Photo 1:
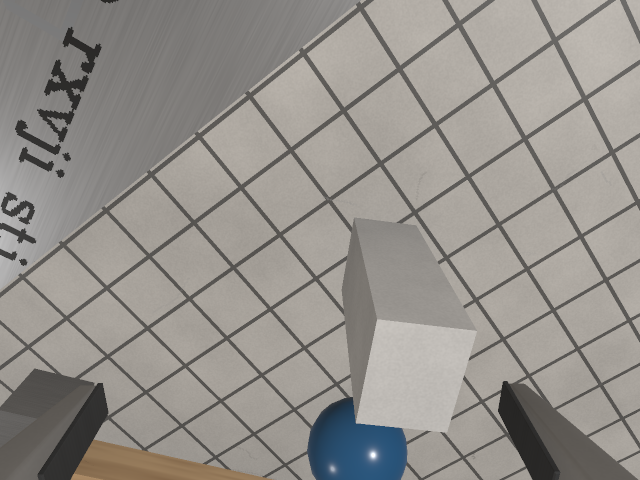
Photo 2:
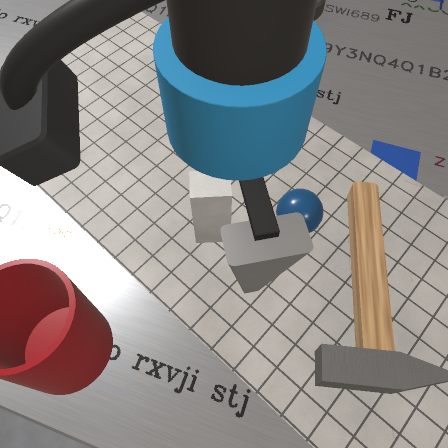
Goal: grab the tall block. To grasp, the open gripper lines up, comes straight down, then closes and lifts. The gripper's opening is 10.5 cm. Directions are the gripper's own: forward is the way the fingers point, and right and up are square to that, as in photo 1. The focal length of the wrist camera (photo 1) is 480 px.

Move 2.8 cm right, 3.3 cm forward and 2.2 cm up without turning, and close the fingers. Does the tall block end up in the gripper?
Yes

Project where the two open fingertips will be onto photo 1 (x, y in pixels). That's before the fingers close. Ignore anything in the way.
(226, 269) and (559, 268)

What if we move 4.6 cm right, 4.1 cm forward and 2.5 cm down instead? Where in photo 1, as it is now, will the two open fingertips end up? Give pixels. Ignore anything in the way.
(290, 376) and (577, 375)

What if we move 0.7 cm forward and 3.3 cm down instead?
(132, 471) and (477, 469)

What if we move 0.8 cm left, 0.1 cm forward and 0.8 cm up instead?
(70, 370) and (472, 369)

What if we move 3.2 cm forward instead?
(146, 331) and (464, 330)

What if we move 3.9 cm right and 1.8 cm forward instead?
(261, 356) and (607, 355)

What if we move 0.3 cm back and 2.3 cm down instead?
(114, 474) and (492, 472)
